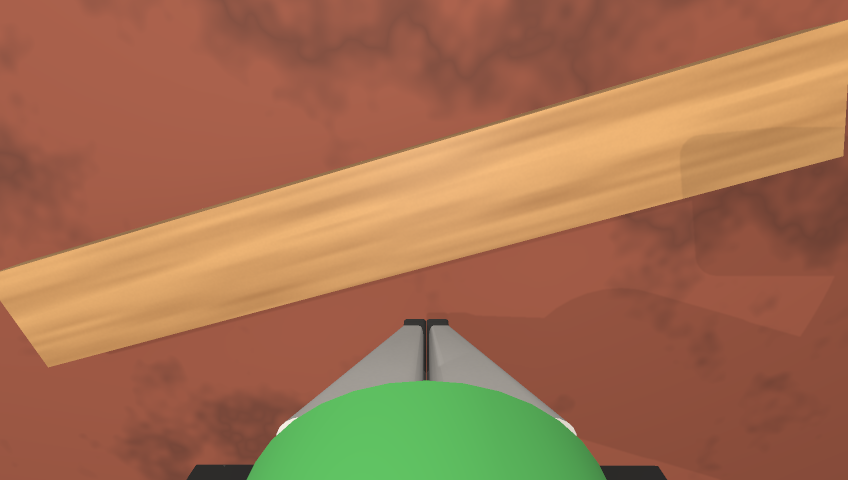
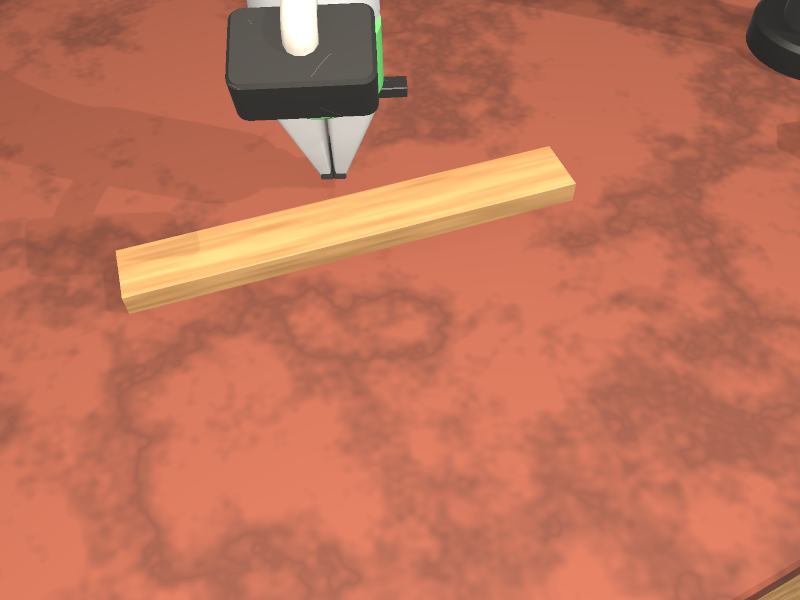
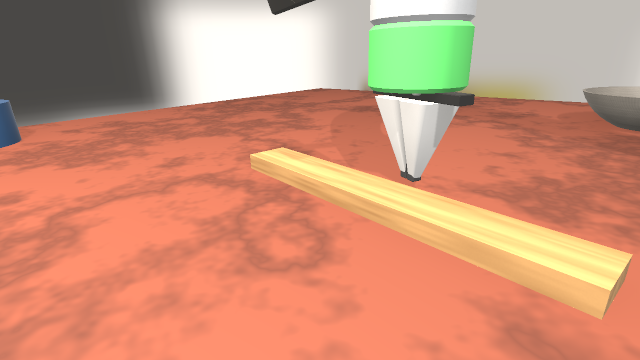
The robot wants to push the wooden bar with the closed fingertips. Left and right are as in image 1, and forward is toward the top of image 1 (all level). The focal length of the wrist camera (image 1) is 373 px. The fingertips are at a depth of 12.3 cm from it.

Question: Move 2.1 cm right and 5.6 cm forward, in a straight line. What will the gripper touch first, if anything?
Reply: The wooden bar
